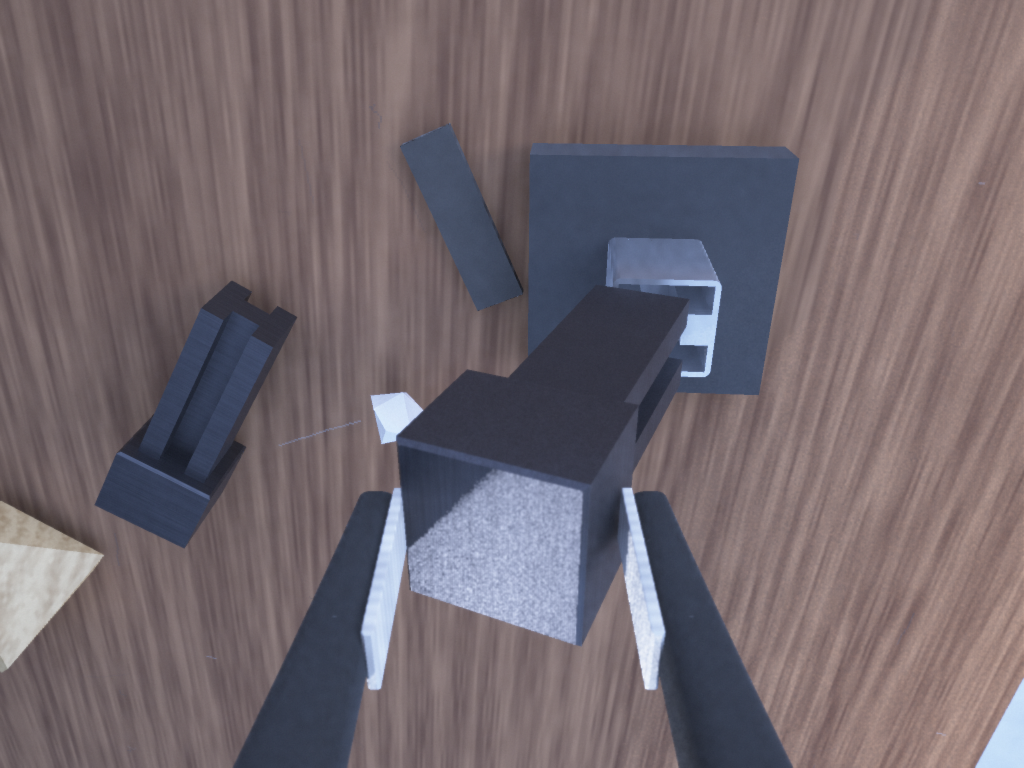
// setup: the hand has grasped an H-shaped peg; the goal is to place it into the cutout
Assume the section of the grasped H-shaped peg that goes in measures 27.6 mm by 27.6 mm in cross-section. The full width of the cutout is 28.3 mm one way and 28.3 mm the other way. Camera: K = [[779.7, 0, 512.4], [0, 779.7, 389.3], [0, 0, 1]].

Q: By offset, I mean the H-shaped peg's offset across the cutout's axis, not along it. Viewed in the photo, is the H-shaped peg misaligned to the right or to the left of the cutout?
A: Left

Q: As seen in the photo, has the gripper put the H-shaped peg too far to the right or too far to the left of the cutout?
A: It has put it too far to the left.

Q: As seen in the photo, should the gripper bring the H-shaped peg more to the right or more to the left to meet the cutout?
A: It should bring it more to the right.

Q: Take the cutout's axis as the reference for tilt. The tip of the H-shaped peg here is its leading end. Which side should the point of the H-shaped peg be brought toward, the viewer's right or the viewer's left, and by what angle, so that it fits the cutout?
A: The viewer's left, 19°

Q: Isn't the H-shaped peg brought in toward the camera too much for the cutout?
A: Yes
